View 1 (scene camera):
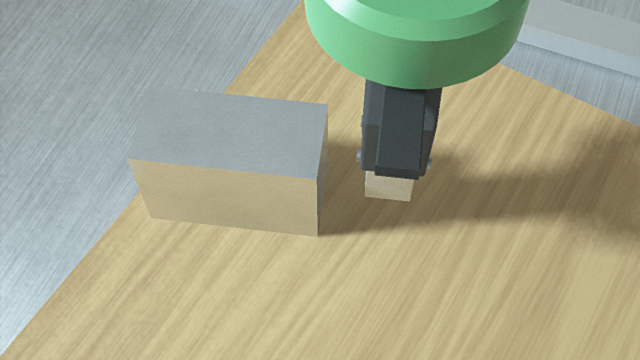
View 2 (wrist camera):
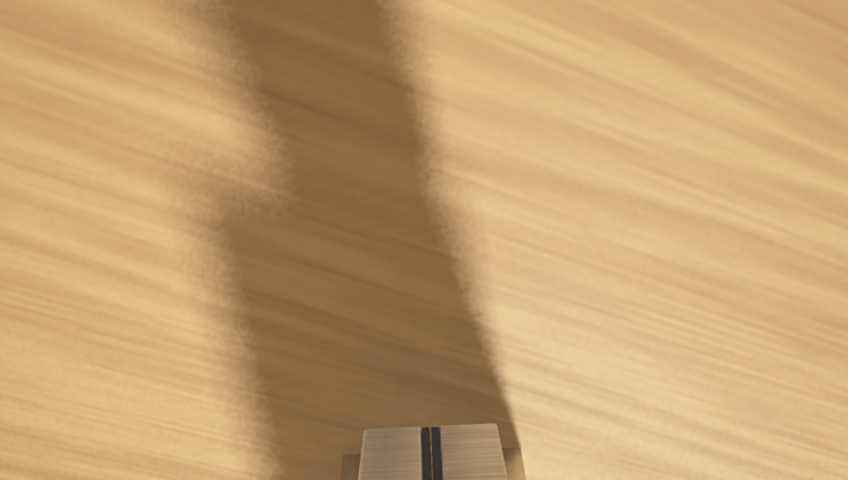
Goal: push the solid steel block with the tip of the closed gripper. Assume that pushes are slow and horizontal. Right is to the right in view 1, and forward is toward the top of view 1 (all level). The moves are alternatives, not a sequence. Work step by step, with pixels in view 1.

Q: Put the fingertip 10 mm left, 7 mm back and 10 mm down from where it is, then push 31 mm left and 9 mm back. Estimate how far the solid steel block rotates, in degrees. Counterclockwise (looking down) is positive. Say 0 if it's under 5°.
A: Center of mass: (235, 163)
Path: (365, 204) to (292, 224)
Looking along the push, its line passes 30 mm left of the center of mass.
Pushing on the left turns it clockwise.
Answer: -11

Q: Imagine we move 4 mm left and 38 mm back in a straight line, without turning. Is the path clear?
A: Path of the gripper's tip: (388, 179) to (383, 261)
Height above the table: 26 mm to 26 mm
Nothing is in the way.
Answer: Yes
